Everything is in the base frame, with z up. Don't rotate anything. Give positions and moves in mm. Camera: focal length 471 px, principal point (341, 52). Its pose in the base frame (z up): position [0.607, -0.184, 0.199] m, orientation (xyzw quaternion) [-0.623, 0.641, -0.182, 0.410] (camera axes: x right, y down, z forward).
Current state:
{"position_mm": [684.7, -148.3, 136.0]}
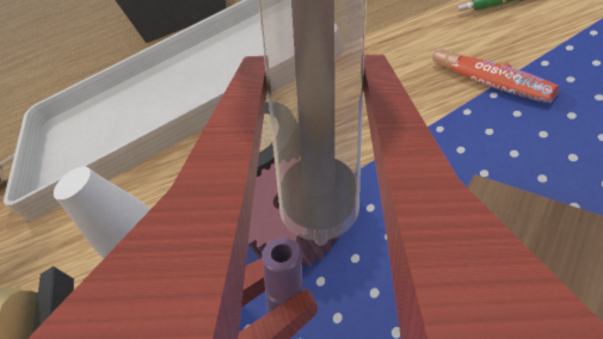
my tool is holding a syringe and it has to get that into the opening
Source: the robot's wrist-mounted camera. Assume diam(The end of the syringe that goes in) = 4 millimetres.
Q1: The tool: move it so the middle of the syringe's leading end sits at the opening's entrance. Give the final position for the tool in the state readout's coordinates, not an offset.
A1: [679.6, -138.9, 139.7]
